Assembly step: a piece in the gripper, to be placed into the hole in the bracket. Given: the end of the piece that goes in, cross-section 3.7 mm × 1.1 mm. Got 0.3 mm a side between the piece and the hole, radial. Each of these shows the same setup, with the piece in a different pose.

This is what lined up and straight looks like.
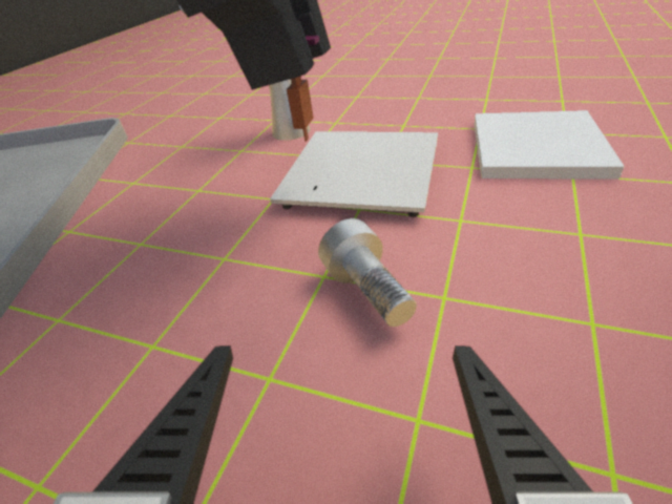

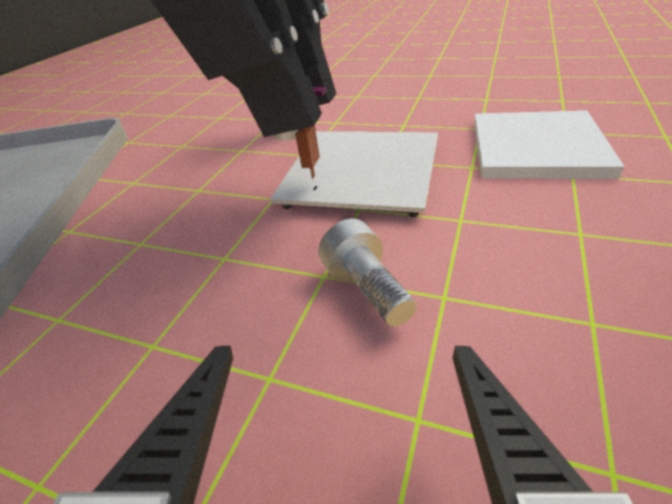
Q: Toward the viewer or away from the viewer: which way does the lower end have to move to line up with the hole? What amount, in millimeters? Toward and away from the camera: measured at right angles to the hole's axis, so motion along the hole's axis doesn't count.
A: 0.1 mm toward
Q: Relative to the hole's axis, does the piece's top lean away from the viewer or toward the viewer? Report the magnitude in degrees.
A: 0.1° away
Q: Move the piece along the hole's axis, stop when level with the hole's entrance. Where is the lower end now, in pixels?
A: (315,187)
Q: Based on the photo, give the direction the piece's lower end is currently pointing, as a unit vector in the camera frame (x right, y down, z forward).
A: [0.11, 0.76, 0.64]

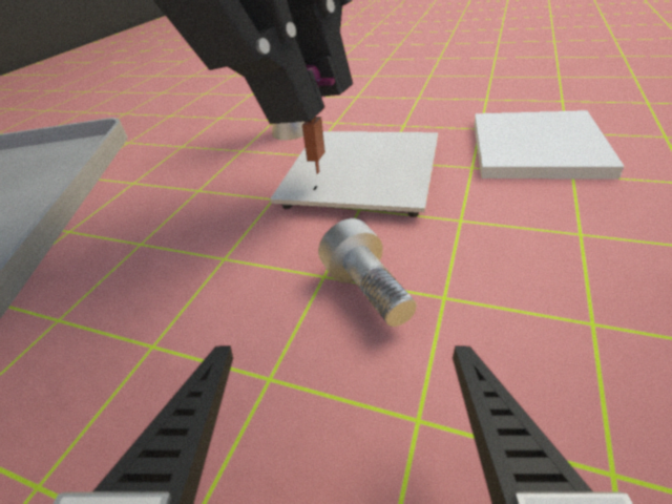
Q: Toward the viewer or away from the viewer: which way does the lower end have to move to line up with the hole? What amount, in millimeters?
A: 1.0 mm away
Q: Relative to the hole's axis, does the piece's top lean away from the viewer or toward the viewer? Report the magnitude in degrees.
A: 5.5° away
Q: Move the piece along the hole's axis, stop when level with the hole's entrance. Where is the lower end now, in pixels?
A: (320,188)
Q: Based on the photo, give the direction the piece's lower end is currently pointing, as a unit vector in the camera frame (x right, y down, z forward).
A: [0.08, 0.82, 0.56]

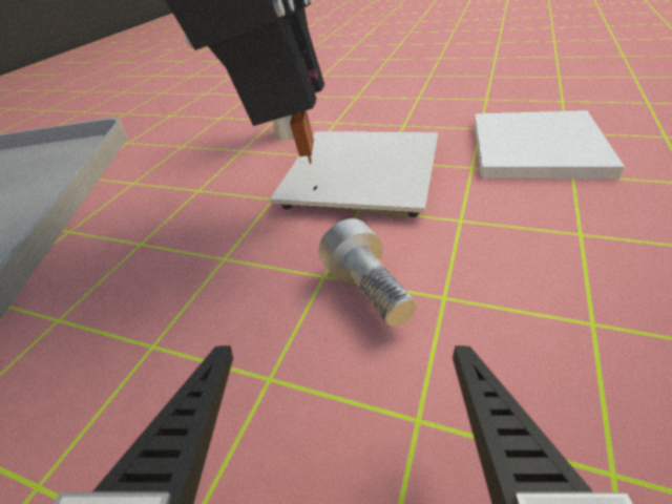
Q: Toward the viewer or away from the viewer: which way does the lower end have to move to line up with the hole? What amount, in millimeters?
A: 2.6 mm away
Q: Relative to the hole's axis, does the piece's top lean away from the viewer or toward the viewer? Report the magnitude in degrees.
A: 10.2° toward
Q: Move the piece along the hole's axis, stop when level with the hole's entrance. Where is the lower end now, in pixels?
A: (315,190)
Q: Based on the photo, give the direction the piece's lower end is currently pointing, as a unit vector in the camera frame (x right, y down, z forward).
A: [0.15, 0.62, 0.77]

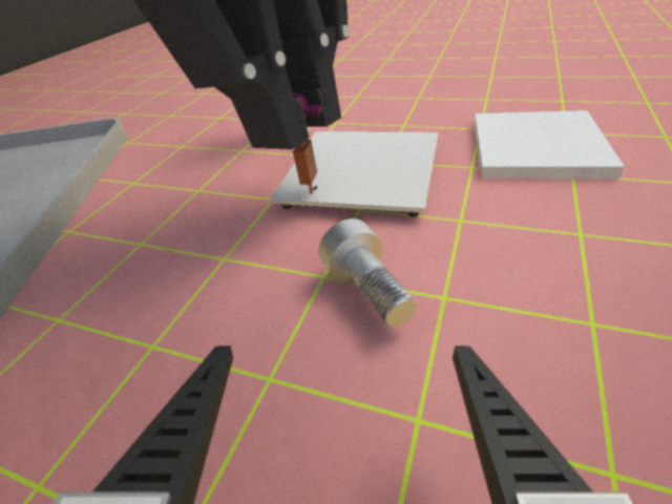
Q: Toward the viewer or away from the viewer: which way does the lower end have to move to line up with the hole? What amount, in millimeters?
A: 3.9 mm away
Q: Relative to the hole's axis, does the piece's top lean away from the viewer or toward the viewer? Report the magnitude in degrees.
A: 0.3° toward
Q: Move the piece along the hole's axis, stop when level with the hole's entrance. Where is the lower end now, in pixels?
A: (311,192)
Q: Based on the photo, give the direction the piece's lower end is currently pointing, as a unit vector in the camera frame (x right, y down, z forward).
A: [0.13, 0.76, 0.64]
